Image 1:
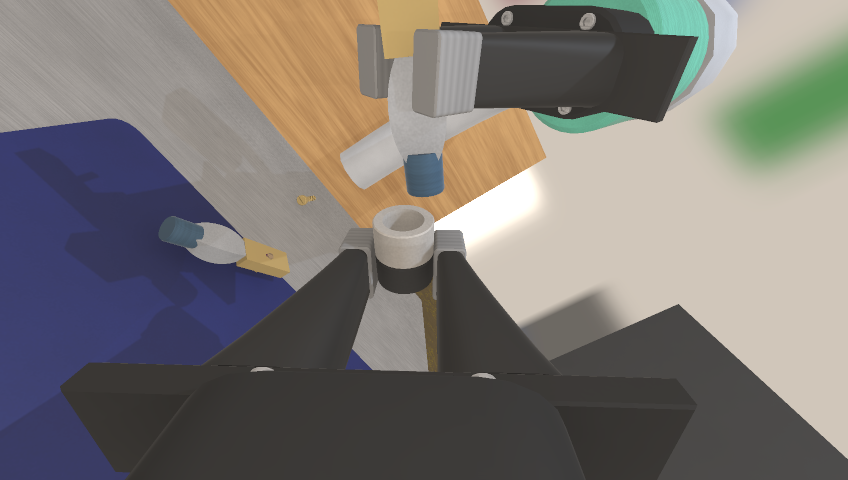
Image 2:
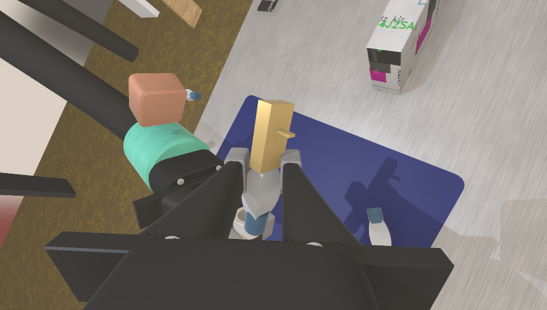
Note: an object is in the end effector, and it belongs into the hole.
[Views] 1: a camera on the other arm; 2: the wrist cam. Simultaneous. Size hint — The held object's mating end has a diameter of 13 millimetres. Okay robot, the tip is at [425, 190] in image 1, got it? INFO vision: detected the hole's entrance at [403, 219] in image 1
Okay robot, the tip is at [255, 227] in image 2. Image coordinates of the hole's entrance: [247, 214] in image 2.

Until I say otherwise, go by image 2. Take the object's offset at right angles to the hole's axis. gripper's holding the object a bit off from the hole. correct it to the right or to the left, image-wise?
to the left
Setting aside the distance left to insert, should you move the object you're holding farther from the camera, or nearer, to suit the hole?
Farther
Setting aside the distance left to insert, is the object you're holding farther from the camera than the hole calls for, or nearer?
Nearer
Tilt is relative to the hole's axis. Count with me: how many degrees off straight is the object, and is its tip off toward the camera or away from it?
2 degrees, away from the camera.
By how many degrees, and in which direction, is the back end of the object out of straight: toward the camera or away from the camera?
2°, toward the camera
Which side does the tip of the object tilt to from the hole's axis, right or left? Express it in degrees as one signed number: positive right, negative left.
-9
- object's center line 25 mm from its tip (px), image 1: [418, 114]
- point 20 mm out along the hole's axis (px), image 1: [401, 158]
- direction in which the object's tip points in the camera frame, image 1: [0.09, 0.88, 0.48]
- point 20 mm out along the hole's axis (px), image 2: [246, 188]
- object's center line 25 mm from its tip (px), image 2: [261, 192]
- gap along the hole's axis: 2.6 mm
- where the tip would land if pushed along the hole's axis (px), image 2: [255, 231]
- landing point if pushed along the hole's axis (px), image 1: [425, 197]
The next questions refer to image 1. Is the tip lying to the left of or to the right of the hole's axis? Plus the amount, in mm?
7.5 mm right
